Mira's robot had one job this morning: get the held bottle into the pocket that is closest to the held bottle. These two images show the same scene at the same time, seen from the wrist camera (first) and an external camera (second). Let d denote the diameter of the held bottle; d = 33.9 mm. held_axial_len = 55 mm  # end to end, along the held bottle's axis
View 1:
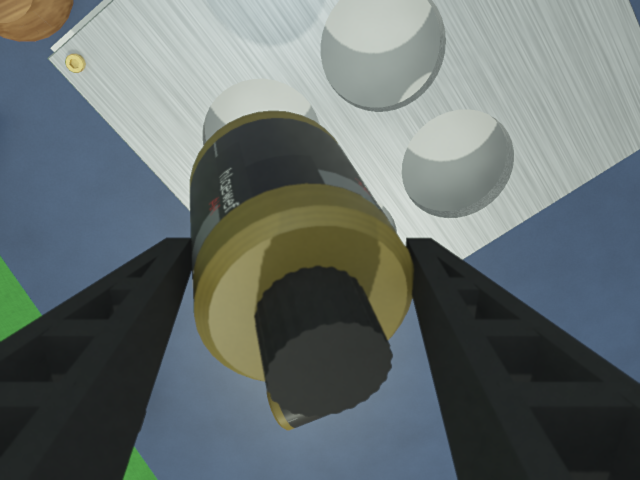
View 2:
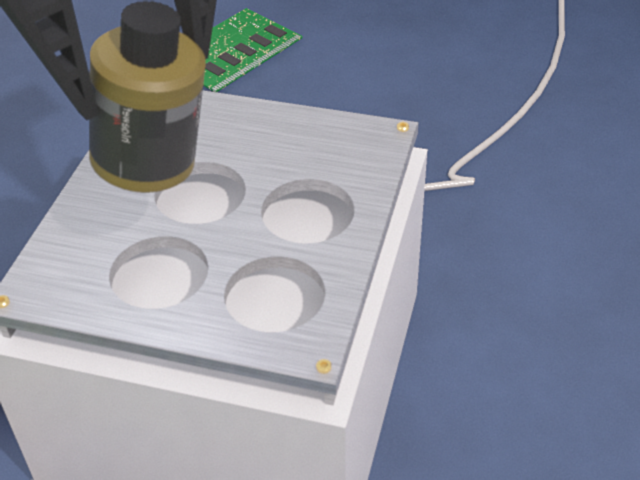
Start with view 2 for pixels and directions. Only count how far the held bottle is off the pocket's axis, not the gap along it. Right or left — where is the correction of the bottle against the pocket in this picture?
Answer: Left
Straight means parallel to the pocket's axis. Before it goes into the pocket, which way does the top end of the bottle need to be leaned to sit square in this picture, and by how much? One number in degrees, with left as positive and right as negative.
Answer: 11°
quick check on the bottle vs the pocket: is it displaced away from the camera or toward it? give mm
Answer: away from the camera, 4.3 mm
